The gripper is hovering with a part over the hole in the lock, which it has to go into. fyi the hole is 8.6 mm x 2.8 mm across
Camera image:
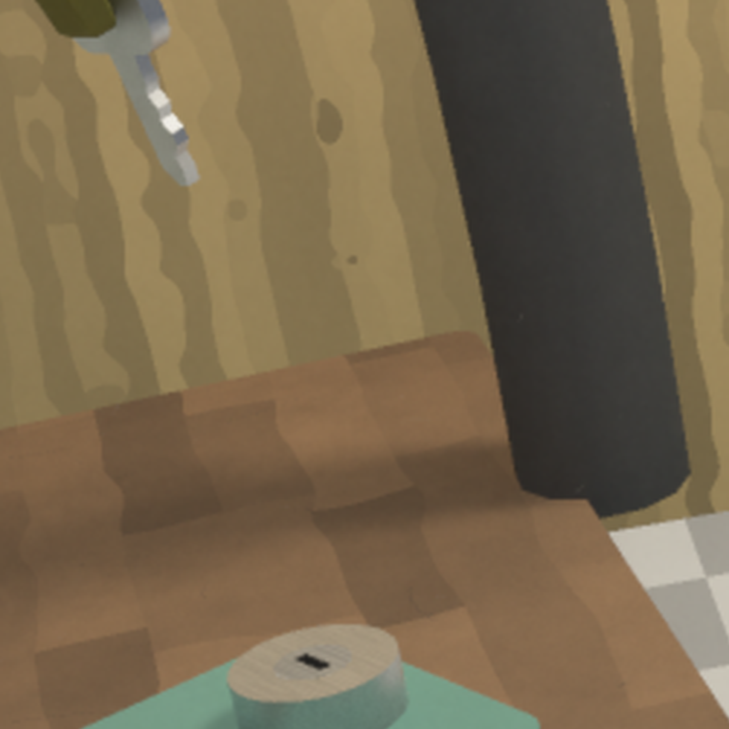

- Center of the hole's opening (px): [312, 662]
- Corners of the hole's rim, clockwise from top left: [292, 659], [305, 653], [332, 665], [319, 671]
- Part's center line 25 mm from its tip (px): [124, 42]
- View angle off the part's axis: 74 degrees
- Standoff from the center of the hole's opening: 89.6 mm
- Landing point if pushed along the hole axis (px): [295, 672]
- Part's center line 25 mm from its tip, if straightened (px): [157, 30]
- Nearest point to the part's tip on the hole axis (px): [209, 174]
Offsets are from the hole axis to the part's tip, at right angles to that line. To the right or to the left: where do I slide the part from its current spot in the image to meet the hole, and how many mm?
To the right, 3.4 mm
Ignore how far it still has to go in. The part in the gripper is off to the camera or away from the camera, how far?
To the camera, 2.9 mm.
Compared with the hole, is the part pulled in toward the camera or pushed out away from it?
Pulled in
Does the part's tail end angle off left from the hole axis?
Yes
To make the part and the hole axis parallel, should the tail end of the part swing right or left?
Right
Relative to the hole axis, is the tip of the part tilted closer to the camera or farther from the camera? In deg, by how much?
Farther, 3 degrees
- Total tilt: 13 degrees
